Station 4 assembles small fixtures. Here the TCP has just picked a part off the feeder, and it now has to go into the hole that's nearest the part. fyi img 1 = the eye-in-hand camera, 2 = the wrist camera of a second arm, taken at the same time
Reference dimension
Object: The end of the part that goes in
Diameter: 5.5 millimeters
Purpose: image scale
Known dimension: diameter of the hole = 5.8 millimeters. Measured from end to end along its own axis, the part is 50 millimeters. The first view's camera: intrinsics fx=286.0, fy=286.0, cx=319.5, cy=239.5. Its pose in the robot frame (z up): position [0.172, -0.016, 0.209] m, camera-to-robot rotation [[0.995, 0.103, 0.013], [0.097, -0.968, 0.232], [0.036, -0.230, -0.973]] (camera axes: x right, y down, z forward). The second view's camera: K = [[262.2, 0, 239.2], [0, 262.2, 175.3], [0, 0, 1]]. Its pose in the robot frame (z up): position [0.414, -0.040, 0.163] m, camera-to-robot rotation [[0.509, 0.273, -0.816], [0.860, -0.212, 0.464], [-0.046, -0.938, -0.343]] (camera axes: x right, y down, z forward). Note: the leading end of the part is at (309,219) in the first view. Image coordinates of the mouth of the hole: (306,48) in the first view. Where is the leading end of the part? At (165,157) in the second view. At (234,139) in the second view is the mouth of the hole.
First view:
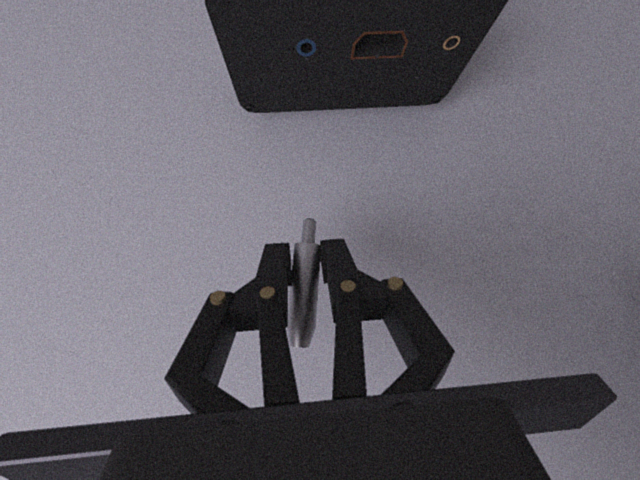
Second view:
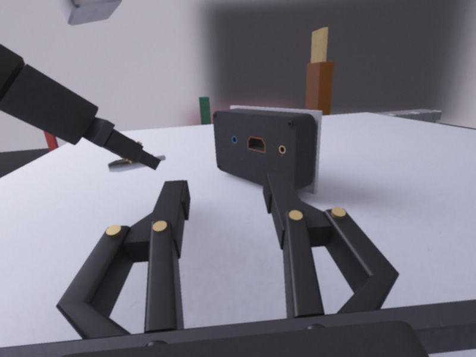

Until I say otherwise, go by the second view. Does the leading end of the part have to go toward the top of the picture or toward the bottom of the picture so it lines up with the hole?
Up

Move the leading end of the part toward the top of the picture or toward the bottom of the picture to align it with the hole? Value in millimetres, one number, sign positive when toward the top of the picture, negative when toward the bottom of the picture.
1.9

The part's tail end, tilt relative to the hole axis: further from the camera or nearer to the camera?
Further

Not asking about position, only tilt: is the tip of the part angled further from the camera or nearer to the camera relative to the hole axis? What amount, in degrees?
8 deg nearer

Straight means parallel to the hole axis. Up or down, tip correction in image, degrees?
Up 3°

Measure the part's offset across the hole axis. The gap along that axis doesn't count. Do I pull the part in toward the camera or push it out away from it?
Pull it in toward the camera, 5.1 mm.

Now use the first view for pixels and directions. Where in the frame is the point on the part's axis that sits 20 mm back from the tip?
(306,267)

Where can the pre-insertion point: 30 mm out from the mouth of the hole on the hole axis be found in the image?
(311,103)

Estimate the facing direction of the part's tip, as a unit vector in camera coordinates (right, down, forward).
[0.07, -0.97, 0.24]

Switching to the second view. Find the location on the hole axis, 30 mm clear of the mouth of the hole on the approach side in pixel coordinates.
(212,144)

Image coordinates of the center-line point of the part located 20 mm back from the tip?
(143,161)

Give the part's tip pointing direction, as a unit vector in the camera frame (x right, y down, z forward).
[0.84, -0.21, 0.49]

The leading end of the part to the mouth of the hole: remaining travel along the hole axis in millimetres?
82.9 mm

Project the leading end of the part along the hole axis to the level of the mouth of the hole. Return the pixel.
(232,141)

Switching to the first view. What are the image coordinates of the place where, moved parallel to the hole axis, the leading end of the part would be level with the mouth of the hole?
(297,54)

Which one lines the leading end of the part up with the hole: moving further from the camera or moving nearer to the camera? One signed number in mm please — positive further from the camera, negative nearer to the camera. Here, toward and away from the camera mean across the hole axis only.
-3.0

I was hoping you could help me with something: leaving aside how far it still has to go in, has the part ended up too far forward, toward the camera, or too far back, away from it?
back
